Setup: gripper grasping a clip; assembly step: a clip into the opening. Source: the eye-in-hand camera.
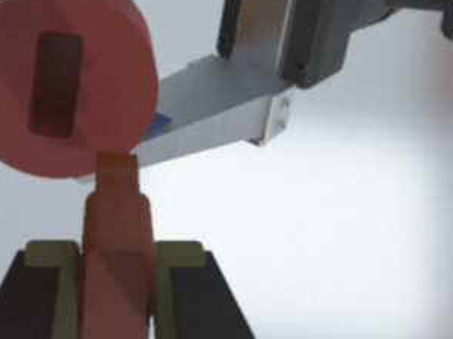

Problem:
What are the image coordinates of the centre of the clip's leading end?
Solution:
(114, 198)

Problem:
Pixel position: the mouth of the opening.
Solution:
(55, 85)

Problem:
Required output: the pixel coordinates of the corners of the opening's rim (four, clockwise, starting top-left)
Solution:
(38, 29), (85, 35), (71, 139), (26, 134)

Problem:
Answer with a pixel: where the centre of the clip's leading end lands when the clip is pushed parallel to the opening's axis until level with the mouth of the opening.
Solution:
(114, 168)

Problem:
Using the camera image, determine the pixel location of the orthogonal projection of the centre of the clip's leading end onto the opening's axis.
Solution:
(49, 108)

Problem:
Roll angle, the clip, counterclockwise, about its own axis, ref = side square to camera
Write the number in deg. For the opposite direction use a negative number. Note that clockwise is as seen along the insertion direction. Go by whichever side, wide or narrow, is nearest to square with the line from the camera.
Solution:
-3

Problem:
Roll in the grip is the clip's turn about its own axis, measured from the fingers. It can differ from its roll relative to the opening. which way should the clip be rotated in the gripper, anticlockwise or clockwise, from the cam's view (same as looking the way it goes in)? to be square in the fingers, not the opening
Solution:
anticlockwise

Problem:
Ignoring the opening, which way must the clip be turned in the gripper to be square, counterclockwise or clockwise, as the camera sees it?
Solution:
It must be turned counterclockwise in the gripper.

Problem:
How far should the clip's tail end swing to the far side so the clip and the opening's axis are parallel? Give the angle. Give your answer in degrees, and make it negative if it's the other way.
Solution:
0

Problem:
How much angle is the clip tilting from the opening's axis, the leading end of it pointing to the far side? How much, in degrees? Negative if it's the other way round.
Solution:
0

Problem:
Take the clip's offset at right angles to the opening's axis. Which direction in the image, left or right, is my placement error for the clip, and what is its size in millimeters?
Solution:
Right, 14.1 mm

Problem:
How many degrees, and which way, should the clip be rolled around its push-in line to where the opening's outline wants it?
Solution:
4° clockwise.

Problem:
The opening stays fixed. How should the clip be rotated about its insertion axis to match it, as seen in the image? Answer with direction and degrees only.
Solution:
clockwise 4 degrees

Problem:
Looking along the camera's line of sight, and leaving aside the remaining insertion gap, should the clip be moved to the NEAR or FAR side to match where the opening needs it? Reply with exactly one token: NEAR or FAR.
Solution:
NEAR

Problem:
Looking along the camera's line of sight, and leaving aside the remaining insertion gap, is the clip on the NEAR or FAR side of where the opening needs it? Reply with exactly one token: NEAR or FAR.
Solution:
FAR
